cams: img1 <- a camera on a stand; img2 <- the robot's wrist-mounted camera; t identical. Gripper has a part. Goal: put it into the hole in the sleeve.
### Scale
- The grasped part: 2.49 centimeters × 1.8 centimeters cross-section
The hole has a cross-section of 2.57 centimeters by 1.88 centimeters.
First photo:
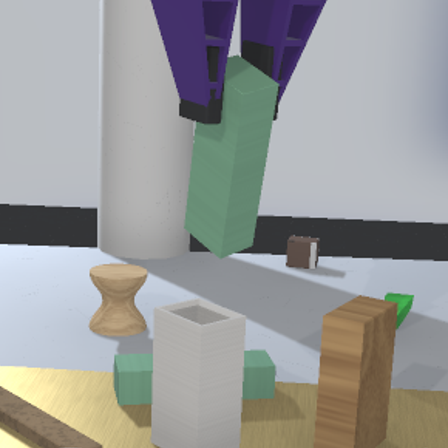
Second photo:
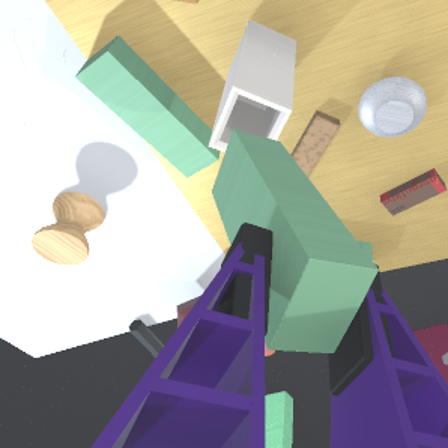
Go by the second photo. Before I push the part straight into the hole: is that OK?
No. Tilt the part's back end 16° to the left and 18° away from the viewer, pivoting on its tip. Move the part 1.3 mm to the left and 9.2 mm away from the viewer. Then slide it straight in.
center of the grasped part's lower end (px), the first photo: (218,237)
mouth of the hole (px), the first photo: (200,311)
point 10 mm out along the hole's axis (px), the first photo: (200,290)
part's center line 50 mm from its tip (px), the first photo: (231,140)
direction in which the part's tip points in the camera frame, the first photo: [-0.19, 0.76, 0.63]
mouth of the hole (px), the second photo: (248,129)
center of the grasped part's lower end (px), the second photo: (245,166)
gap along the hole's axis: 36.4 mm
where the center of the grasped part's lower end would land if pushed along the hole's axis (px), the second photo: (255,111)
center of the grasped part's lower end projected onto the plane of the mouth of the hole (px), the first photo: (214,316)
